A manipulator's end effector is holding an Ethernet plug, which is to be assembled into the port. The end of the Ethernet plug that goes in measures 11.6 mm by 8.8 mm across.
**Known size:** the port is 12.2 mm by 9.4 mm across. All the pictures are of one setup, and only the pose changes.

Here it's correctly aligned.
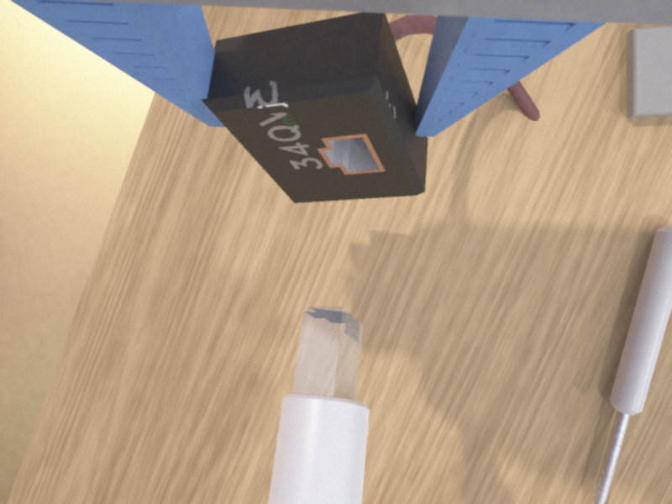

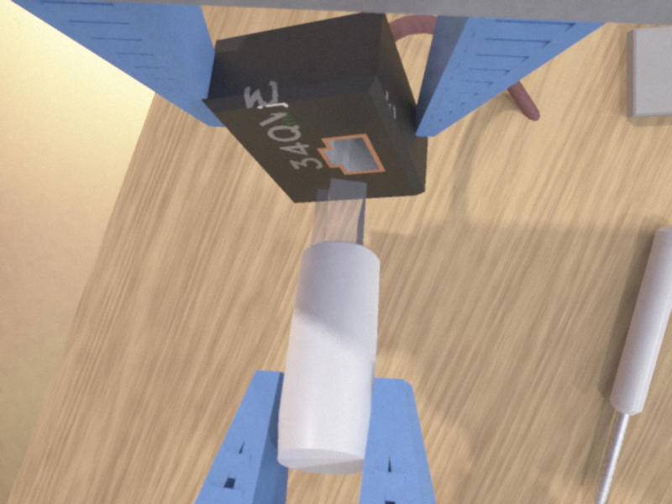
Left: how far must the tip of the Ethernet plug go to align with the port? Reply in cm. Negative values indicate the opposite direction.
-0.09
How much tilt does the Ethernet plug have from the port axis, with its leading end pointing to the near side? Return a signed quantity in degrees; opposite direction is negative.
-14
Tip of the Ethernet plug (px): [345, 199]

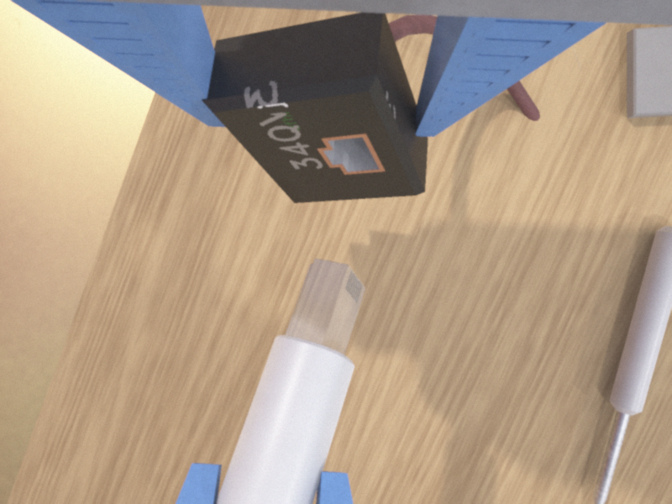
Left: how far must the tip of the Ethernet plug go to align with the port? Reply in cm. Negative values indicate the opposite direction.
0.00
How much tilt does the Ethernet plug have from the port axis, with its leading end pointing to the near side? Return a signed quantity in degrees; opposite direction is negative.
2
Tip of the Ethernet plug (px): [341, 272]
